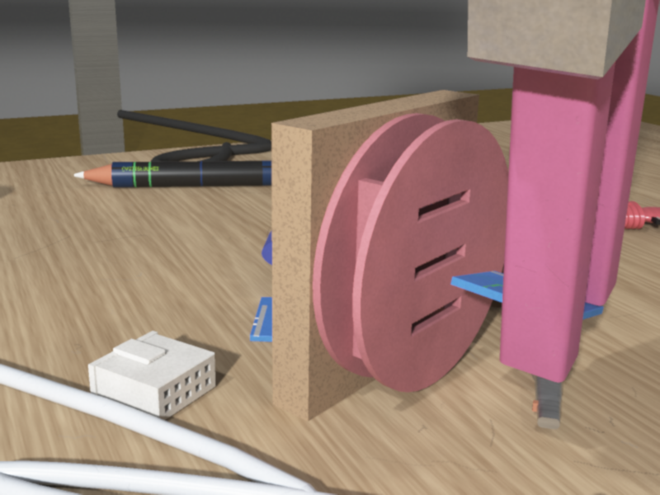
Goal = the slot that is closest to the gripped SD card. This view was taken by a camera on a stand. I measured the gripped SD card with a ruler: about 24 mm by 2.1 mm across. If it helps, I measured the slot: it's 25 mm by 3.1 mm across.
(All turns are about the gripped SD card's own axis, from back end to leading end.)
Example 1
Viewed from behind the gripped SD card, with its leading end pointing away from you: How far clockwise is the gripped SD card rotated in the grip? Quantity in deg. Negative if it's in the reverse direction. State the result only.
29
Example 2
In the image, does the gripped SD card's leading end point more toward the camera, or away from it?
Away
